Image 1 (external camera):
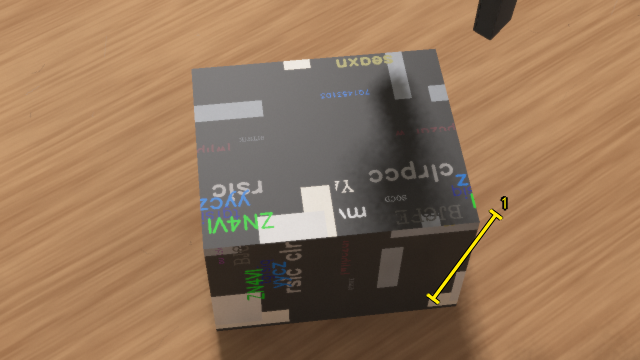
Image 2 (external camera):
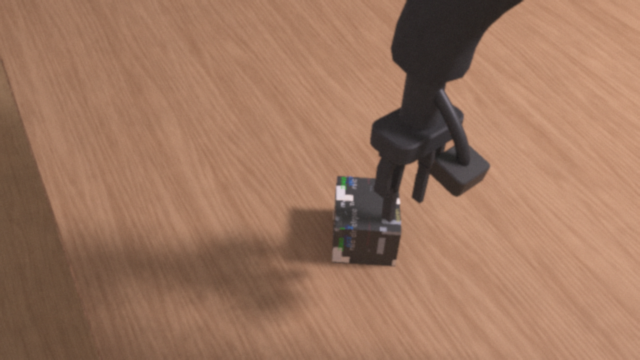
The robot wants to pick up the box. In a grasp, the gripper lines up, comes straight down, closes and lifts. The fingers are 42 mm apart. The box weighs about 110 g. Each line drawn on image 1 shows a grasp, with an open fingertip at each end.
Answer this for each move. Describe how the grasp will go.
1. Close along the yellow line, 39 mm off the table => It slips out as the fingers close.
